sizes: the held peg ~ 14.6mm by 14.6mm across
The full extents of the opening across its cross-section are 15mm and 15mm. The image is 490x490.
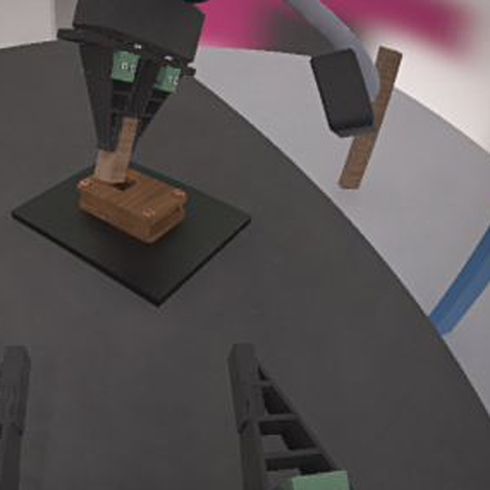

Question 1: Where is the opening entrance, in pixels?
[122, 183]
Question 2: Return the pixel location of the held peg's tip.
[108, 179]
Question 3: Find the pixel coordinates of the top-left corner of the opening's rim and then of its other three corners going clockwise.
[106, 183], [121, 175], [137, 182], [123, 191]
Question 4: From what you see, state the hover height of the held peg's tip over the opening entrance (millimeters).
3.2
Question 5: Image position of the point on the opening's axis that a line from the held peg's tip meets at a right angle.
[122, 179]
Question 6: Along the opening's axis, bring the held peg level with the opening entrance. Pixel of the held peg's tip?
[109, 183]
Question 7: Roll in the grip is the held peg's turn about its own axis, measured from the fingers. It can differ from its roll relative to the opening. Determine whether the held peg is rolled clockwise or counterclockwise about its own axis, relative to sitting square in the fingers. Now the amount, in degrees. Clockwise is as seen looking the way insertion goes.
Unclear from this view: probably between 22° clockwise and 15° counterclockwise. A closer look or another angle would help.
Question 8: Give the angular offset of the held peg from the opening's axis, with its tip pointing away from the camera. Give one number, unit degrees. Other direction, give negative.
-18
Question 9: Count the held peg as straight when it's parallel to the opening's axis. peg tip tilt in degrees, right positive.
-13
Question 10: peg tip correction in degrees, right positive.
13
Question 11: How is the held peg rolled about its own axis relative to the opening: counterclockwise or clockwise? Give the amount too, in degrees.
Unclear from this view: probably between 3° clockwise and 34° counterclockwise. I'd look again from closer, or from another side.
